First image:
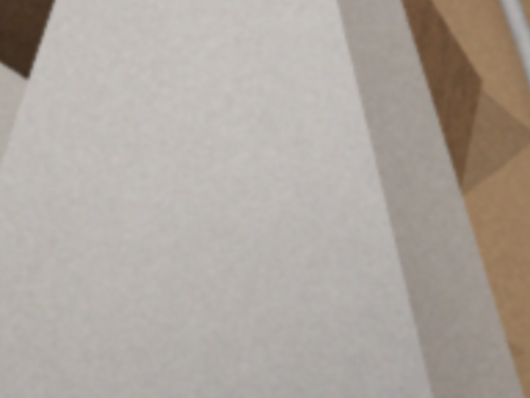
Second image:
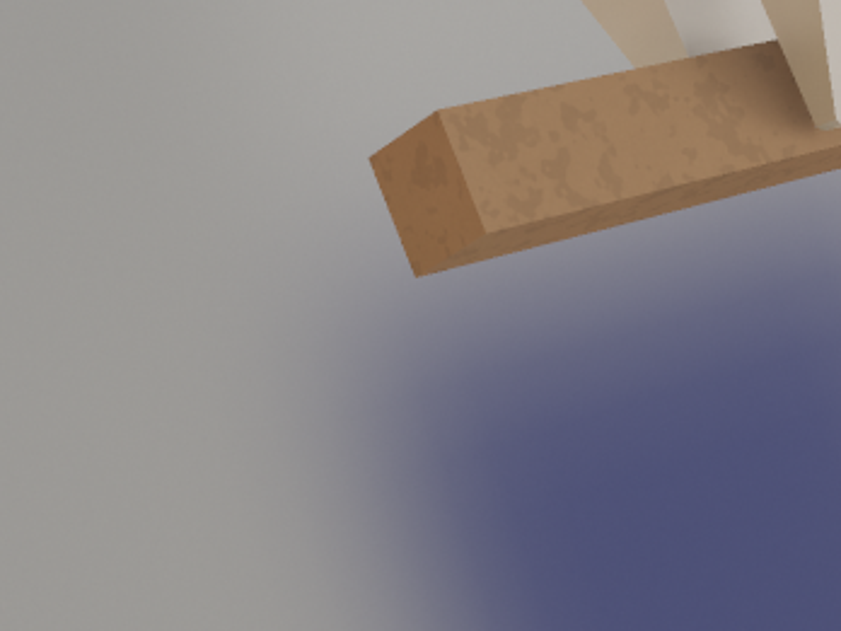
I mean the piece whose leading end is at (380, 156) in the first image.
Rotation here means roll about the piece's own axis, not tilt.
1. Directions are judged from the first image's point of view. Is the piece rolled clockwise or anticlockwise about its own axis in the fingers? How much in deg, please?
5 deg clockwise

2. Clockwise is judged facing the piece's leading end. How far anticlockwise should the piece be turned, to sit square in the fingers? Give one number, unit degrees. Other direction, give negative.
-5

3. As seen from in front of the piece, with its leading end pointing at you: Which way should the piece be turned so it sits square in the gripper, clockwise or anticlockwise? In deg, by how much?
5 deg clockwise

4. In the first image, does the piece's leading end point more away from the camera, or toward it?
away

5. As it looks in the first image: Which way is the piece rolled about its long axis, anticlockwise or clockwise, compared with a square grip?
clockwise
